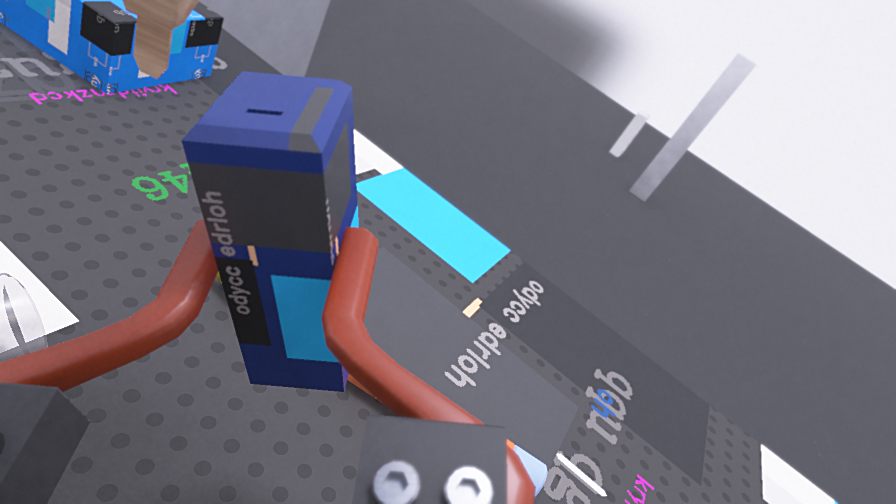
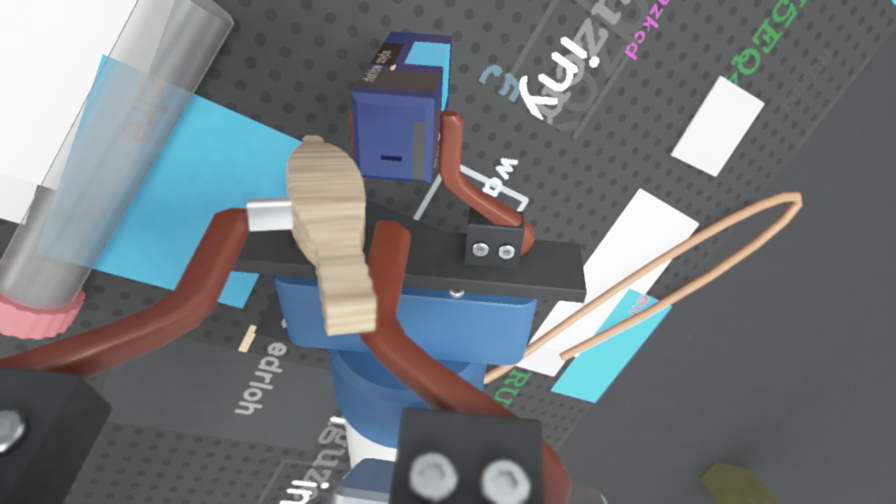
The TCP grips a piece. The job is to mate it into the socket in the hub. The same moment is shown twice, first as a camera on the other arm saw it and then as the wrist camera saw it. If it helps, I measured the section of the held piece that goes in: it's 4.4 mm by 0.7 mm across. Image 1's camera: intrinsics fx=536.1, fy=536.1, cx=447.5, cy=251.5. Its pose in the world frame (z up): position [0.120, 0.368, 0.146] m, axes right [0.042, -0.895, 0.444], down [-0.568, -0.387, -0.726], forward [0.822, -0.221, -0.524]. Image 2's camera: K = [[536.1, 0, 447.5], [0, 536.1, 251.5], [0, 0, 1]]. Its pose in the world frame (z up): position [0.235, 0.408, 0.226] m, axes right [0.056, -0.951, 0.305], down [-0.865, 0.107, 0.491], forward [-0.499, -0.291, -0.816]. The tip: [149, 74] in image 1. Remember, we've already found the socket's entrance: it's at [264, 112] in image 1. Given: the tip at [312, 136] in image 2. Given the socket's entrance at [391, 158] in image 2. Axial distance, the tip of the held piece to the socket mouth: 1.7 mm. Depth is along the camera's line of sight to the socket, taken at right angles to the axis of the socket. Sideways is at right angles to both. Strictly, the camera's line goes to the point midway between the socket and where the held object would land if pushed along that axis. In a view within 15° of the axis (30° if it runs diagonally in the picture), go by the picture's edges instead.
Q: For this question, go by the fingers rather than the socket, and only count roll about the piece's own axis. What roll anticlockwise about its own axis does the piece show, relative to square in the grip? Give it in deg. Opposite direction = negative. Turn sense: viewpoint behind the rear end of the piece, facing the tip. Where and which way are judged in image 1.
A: -4
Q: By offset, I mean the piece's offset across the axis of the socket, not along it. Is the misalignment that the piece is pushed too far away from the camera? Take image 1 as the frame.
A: Yes
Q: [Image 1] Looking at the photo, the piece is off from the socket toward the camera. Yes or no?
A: No
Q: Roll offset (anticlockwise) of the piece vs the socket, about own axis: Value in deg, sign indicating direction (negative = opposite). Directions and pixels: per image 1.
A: -4
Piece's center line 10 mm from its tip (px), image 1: [156, 7]
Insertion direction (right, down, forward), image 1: [-0.07, 0.76, 0.65]
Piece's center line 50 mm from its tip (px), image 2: [339, 264]
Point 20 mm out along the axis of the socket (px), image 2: [374, 202]
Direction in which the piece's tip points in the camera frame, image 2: [-0.28, -0.56, 0.78]
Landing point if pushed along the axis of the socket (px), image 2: [314, 133]
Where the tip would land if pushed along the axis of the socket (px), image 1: [152, 86]
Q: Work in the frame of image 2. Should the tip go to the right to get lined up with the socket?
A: Yes
